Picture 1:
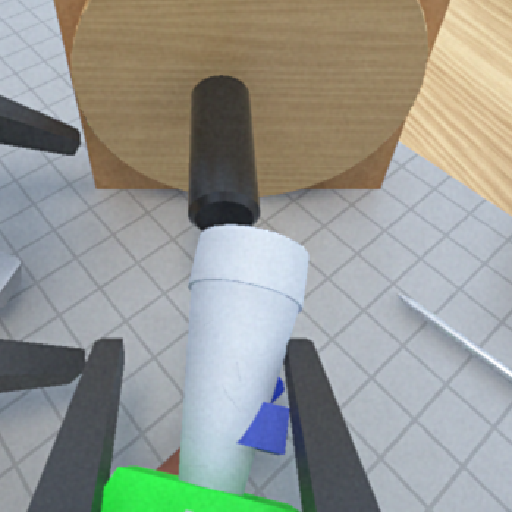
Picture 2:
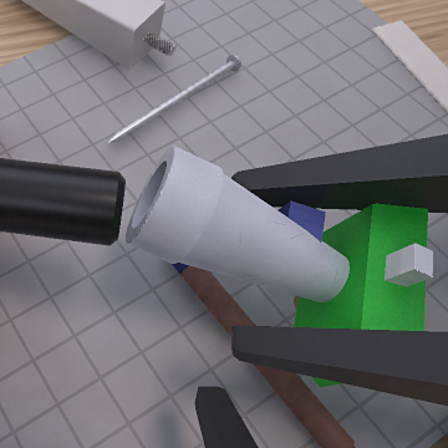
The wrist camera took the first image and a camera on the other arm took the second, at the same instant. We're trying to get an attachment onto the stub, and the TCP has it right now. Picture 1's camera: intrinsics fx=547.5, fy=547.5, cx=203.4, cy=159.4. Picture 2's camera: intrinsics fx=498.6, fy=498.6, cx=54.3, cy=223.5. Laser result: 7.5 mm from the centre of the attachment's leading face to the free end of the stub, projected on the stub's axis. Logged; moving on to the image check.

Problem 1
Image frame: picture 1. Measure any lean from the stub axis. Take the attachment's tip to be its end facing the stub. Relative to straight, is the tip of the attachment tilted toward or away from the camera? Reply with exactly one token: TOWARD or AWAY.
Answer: TOWARD
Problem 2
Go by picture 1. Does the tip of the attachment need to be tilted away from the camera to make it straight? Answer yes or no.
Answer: yes
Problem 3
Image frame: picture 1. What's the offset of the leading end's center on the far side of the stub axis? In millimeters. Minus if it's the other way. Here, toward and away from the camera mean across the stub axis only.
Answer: +4
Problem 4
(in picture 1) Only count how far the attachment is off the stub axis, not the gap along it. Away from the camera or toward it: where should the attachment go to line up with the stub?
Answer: Toward it
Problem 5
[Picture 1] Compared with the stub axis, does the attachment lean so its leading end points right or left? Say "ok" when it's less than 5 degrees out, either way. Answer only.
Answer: Right
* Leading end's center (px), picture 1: (253, 248)
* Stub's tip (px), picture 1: (224, 219)
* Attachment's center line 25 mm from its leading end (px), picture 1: (237, 336)
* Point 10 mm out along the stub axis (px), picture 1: (225, 248)
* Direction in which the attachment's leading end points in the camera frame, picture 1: [0.21, -0.86, 0.46]
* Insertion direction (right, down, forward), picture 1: [0.00, -0.73, 0.68]
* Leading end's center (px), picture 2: (148, 194)
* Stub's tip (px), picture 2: (121, 209)
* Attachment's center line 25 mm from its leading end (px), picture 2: (225, 229)
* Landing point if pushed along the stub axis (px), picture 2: (123, 191)
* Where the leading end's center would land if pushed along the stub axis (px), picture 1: (251, 226)
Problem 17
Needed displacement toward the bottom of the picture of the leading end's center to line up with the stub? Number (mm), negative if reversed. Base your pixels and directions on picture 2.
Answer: +5
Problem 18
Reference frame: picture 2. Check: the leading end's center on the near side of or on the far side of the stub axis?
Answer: Far side
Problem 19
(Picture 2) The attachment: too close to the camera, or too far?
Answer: Too far
